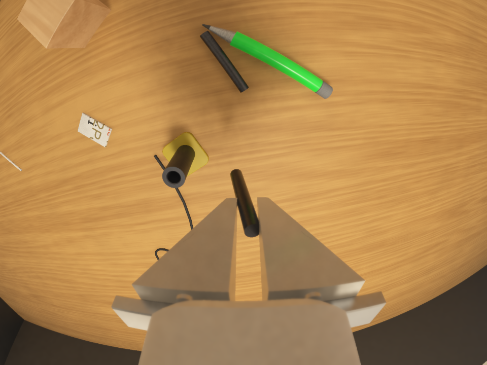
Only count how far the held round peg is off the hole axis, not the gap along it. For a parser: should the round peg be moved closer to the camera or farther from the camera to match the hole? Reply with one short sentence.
It should be moved farther from the camera.
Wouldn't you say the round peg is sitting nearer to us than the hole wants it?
Yes
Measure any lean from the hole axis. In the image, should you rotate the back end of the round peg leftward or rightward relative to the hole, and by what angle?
Leftward, 7°
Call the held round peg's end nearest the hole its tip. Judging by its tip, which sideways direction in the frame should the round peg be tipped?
Right
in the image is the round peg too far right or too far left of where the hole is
too far right
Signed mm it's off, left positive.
-43.8 mm
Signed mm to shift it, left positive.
43.8 mm
